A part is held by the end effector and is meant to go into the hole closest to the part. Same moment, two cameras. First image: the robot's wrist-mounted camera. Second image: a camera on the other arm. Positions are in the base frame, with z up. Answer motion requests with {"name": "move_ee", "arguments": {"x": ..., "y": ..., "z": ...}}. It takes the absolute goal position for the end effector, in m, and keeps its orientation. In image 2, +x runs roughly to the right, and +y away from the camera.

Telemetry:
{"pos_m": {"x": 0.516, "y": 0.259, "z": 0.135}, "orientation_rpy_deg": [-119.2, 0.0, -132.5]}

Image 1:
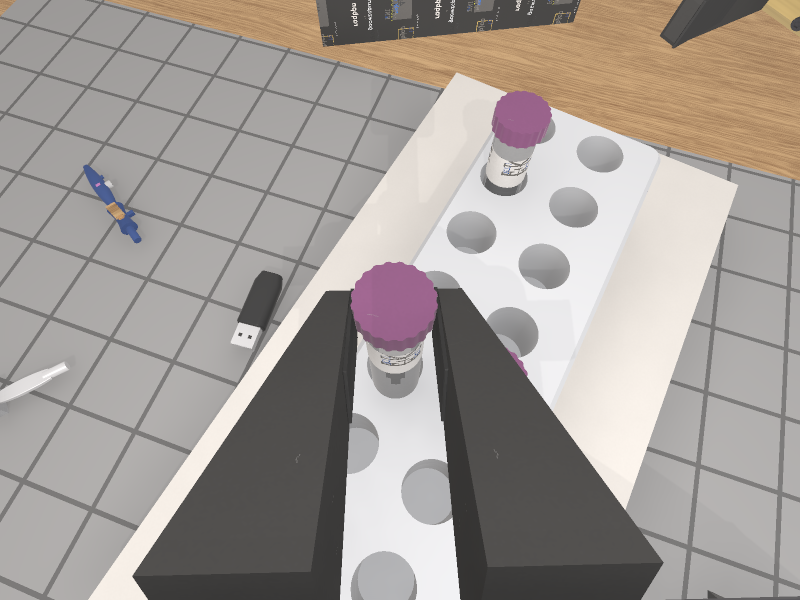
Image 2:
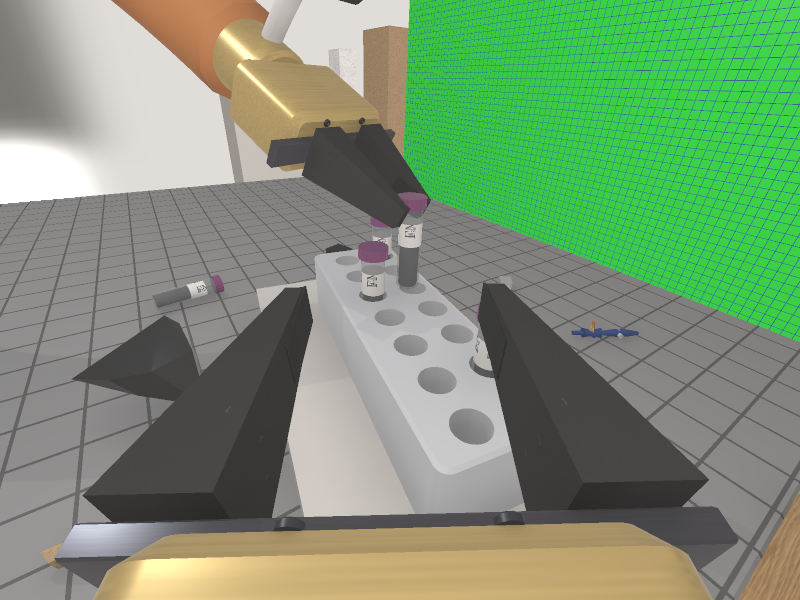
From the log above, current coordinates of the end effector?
{"x": 0.516, "y": 0.259, "z": 0.135}
